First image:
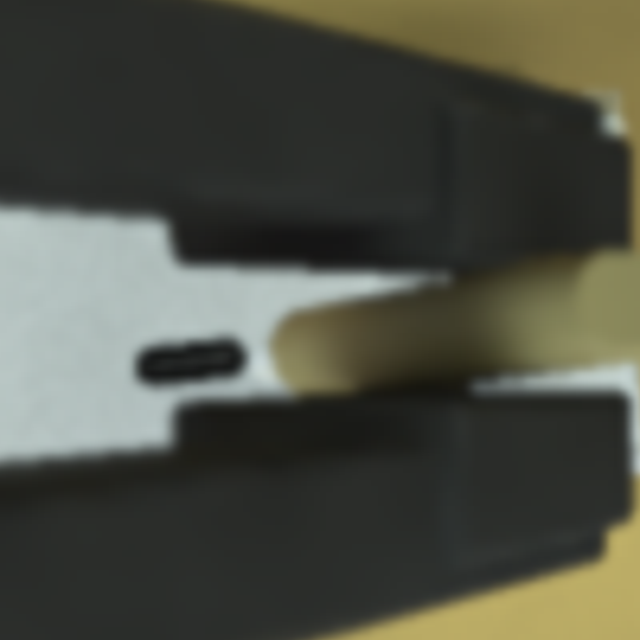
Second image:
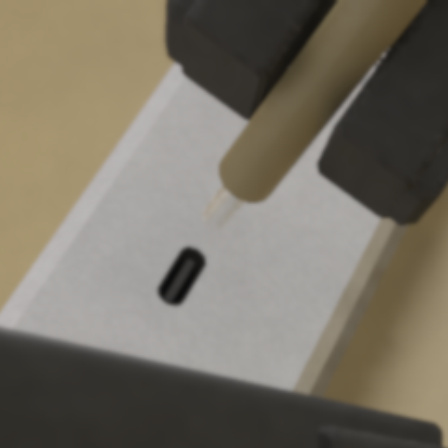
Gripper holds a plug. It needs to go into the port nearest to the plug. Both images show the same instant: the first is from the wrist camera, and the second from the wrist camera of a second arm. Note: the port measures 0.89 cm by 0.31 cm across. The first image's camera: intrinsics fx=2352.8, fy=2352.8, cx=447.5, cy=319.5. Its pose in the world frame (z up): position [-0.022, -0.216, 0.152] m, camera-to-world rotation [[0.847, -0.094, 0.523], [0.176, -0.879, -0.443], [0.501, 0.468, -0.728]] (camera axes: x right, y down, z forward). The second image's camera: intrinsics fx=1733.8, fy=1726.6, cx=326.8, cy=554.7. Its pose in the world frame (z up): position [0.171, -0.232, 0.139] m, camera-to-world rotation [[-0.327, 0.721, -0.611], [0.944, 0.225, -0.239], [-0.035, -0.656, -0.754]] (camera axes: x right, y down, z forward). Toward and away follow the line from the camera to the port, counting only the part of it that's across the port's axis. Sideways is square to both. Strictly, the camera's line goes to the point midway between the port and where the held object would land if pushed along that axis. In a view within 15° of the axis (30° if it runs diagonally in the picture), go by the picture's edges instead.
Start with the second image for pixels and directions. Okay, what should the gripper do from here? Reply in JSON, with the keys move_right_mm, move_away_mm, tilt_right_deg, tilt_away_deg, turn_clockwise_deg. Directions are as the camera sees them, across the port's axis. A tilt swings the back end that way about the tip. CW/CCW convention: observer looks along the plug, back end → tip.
{"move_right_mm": -0.1, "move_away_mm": 1.7, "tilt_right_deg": -5, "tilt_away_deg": 0, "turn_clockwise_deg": -5}
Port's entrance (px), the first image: [191, 362]
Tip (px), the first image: [304, 360]
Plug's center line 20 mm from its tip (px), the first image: [466, 332]
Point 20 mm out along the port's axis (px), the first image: [330, 364]
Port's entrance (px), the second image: [182, 276]
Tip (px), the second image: [226, 203]
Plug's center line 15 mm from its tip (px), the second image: [301, 106]
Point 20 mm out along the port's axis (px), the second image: [258, 148]
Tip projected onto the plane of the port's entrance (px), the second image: [176, 286]
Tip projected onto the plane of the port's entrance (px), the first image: [213, 358]
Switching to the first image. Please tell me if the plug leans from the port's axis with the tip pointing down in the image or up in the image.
Down
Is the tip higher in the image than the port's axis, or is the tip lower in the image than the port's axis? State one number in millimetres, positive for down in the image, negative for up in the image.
-0.3
